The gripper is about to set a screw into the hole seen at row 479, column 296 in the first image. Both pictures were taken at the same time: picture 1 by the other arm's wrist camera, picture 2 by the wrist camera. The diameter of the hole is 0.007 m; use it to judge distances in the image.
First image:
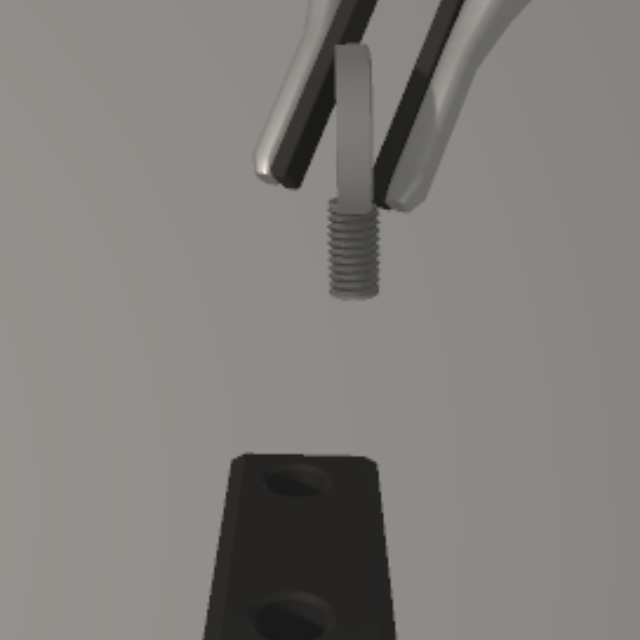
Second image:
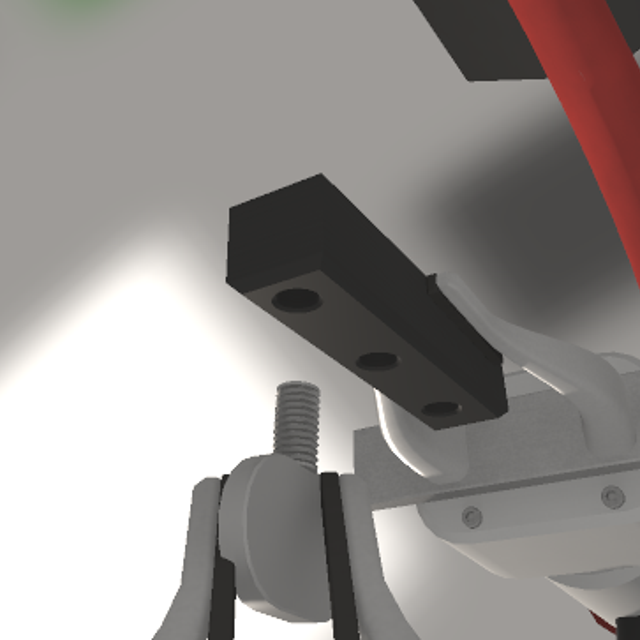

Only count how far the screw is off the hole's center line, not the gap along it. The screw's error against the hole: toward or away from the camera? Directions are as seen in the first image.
Away

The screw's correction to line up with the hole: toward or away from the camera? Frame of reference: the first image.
Toward

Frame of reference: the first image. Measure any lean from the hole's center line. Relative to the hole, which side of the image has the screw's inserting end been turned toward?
Right

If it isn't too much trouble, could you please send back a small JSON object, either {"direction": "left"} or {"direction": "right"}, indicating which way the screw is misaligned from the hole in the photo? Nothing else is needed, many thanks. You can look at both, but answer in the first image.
{"direction": "right"}

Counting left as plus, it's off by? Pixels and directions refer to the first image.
-5.9 mm

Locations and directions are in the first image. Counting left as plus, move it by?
5.9 mm

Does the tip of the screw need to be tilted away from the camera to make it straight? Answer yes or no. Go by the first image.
yes
